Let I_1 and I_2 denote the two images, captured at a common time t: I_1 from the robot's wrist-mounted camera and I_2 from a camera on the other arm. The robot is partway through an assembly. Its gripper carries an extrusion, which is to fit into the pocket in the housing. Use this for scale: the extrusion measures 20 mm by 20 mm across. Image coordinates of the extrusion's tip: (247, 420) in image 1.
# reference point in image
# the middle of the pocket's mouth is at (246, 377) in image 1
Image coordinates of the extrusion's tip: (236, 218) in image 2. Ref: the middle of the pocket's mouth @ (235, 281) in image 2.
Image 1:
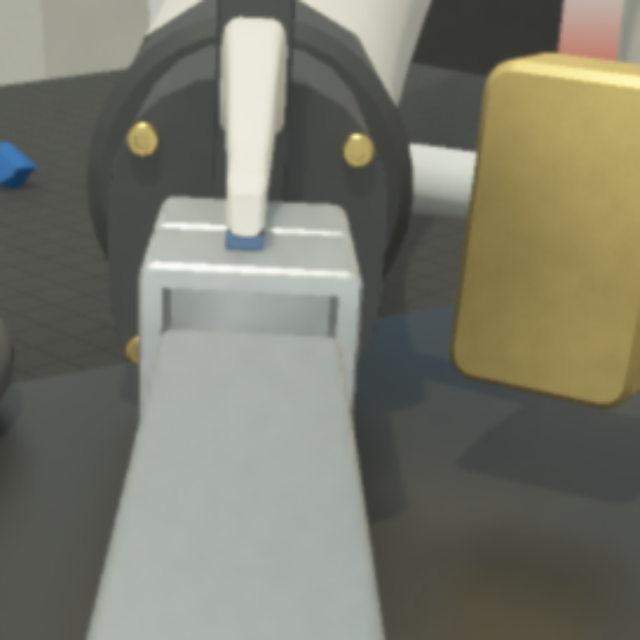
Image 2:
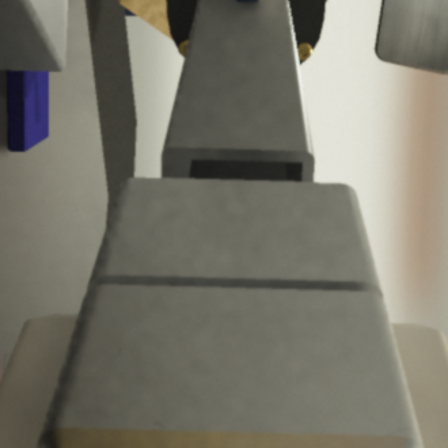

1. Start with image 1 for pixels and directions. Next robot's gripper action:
It's lined up and straight, so guide it straight in.
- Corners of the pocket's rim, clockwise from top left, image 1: (161, 287), (339, 296), (327, 462), (159, 454)
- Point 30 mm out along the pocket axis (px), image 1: (243, 464)
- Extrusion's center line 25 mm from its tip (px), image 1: (243, 504)
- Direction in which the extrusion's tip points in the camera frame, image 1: [-0.01, -0.46, 0.89]
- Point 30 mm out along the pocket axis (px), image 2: (238, 175)
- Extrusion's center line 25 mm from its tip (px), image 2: (238, 146)
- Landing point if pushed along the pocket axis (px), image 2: (234, 279)
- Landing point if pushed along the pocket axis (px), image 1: (249, 378)
